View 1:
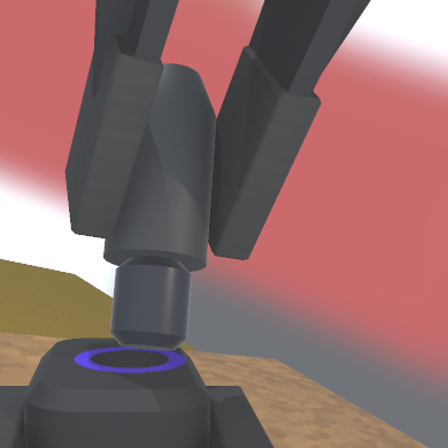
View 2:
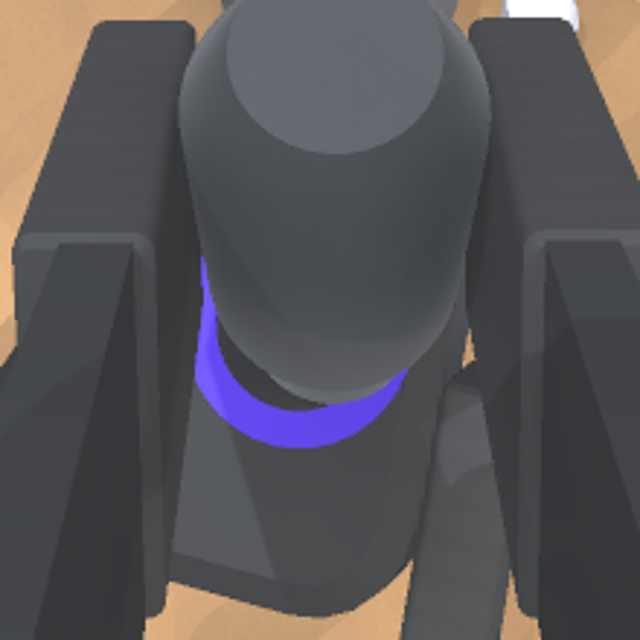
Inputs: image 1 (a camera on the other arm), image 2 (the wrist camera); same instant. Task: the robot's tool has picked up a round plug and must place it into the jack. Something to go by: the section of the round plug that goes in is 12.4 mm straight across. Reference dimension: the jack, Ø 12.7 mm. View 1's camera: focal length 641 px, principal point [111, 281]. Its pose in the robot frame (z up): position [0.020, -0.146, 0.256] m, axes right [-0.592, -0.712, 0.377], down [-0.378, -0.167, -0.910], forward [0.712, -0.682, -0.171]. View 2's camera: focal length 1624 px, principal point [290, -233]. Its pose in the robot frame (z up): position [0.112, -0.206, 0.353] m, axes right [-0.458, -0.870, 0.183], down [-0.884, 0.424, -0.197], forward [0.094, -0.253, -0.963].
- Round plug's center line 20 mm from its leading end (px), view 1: [157, 226]
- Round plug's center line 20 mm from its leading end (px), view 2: [333, 229]
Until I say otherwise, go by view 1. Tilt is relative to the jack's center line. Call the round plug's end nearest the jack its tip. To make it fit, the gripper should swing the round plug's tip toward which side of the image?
Right
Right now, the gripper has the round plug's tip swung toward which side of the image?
Left
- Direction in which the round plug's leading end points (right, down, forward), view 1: [-0.09, 0.98, -0.18]
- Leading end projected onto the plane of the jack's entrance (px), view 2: [336, 323]
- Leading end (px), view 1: [147, 347]
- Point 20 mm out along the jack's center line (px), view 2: [244, 311]
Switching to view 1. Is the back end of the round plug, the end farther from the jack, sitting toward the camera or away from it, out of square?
Away from it
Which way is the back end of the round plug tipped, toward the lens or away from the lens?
Away from the lens
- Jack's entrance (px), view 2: [298, 320]
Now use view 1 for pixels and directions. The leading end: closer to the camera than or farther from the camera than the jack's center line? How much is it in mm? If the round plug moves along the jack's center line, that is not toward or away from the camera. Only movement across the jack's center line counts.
1 mm farther
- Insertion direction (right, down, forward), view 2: [0.18, 0.34, 0.92]
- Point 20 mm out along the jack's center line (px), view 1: [130, 232]
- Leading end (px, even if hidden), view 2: [332, 322]
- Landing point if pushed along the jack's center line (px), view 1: [147, 358]
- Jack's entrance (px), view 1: [129, 358]
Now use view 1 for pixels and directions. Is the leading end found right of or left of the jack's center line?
Right
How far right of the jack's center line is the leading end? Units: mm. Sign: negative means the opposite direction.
+3
